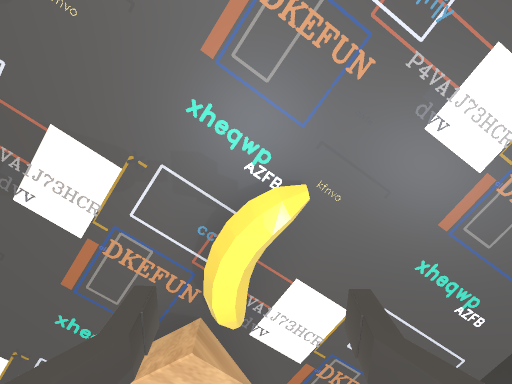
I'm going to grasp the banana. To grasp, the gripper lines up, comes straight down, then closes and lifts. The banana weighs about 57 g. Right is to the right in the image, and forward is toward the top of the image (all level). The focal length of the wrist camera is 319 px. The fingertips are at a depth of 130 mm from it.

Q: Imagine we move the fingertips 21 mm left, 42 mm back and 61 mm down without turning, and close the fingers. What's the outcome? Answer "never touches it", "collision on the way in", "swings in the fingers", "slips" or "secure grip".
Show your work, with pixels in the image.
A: Open fingertips: (159, 300) and (281, 301)
Their height above the table: 30 mm
Way in: clear.
Between the pads: nothing. They close 3 mm short of it.
Answer: never touches it
